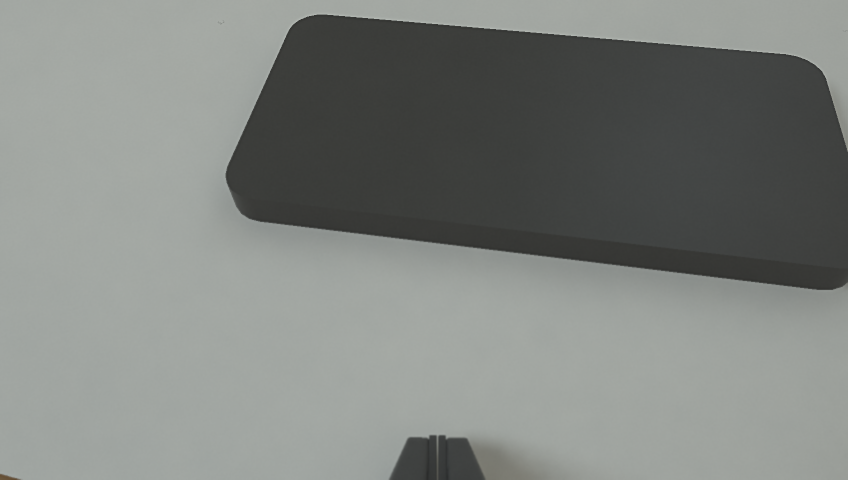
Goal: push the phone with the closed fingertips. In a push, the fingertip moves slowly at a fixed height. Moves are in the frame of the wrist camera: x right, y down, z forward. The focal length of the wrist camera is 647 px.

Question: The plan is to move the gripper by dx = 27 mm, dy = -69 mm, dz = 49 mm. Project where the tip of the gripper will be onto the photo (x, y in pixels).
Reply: [529, 148]

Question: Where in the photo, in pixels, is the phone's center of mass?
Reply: [538, 133]

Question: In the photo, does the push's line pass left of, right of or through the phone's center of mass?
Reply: Through it

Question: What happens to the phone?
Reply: It slides along with almost no turn.

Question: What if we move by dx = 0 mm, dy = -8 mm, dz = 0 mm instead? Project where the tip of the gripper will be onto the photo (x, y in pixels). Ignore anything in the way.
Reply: [437, 412]

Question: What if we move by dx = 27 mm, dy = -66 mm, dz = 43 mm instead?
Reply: [532, 156]

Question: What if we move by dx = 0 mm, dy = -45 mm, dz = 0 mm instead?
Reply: [437, 232]

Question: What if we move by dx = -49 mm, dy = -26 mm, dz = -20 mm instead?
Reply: [154, 342]

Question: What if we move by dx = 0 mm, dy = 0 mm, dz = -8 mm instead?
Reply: [438, 466]
